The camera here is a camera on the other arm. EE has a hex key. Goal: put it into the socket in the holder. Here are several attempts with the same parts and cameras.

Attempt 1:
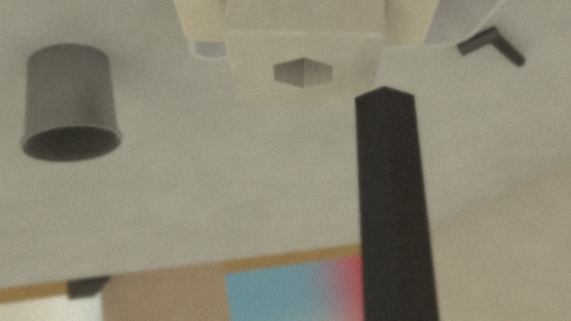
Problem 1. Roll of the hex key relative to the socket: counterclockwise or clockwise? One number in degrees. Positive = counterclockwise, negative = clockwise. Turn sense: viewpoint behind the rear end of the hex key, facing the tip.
+7
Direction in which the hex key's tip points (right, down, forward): [0.02, -0.80, 0.60]
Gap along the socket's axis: 4 mm

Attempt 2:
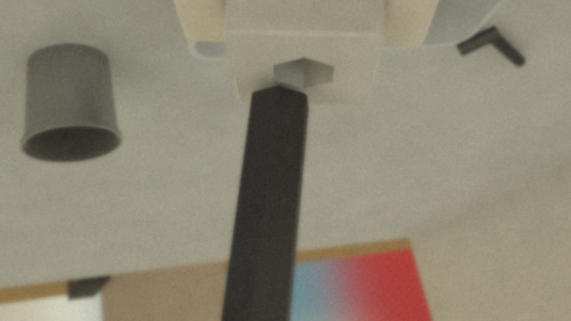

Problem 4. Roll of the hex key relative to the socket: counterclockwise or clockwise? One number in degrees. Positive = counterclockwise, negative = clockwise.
+5

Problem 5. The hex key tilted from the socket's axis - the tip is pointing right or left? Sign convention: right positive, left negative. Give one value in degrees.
+4
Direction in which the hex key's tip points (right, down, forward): [0.08, -0.90, 0.44]
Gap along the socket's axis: 1 mm

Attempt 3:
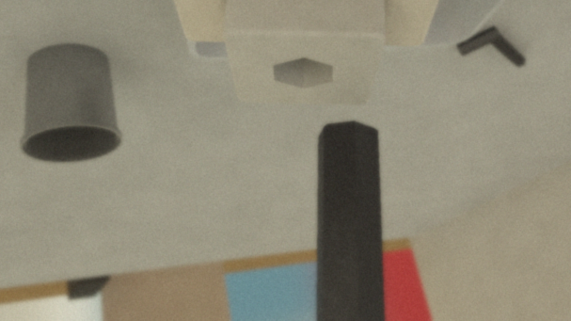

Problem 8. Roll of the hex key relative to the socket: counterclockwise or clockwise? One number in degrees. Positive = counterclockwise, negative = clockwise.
-9

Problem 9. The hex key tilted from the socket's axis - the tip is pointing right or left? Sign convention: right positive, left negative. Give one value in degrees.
0
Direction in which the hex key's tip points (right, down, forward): [0.02, -0.90, 0.43]
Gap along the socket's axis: 5 mm

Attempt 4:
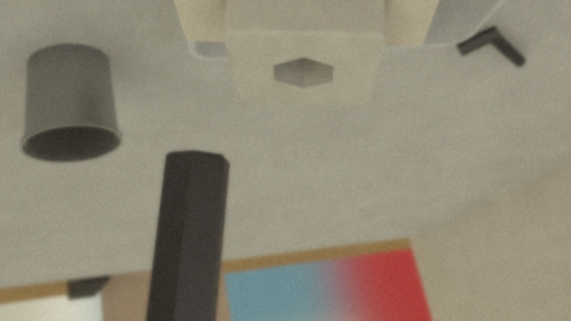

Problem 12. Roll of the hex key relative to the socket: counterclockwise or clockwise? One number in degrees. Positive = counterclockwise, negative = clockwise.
+1

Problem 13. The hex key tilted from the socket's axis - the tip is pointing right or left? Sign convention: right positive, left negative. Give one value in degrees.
+1
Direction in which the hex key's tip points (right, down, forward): [0.05, -0.95, 0.30]
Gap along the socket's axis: 10 mm

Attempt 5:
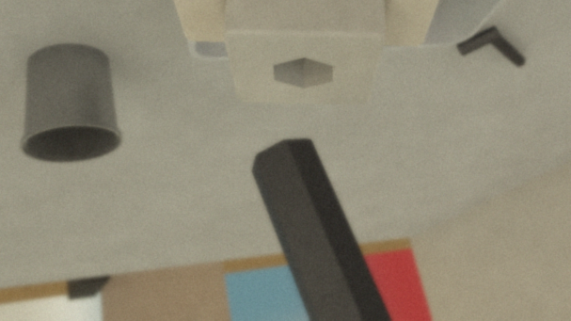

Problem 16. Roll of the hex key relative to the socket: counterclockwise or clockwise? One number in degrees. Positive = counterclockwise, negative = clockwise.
-10

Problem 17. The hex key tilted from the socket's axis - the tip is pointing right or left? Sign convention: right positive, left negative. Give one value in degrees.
-24
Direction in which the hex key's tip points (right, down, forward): [-0.39, -0.83, 0.40]
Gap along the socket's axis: 10 mm

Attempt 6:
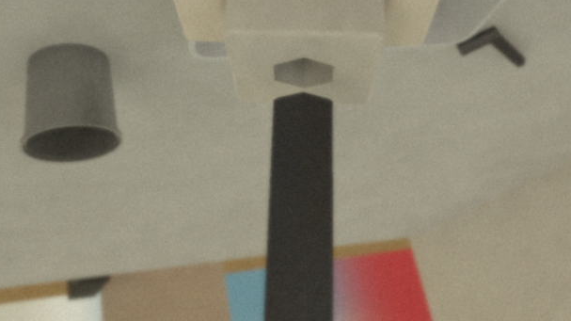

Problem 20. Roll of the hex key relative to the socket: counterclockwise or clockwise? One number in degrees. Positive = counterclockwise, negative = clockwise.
0

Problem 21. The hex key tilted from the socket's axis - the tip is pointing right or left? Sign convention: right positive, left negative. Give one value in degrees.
0
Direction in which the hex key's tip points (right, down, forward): [0.02, -0.90, 0.43]
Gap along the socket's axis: 4 mm

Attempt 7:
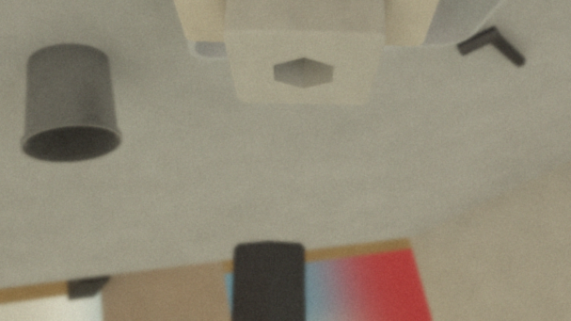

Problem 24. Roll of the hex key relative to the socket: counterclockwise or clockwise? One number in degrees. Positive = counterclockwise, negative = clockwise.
0

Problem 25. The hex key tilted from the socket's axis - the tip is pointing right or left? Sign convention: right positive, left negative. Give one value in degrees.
-2
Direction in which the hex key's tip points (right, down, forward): [-0.01, -0.92, 0.39]
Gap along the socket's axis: 22 mm

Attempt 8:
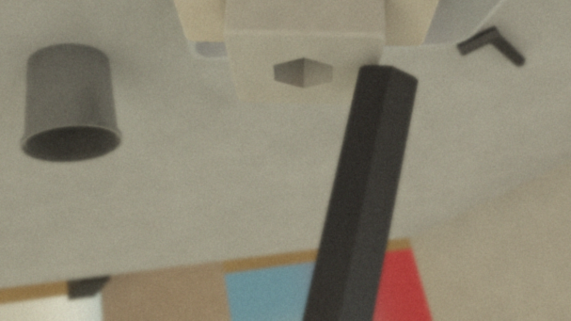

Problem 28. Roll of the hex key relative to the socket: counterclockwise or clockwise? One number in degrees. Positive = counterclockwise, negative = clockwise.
0

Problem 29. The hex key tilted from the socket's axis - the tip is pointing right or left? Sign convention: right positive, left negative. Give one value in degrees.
+13
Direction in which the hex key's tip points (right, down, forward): [0.24, -0.91, 0.33]
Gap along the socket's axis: 1 mm
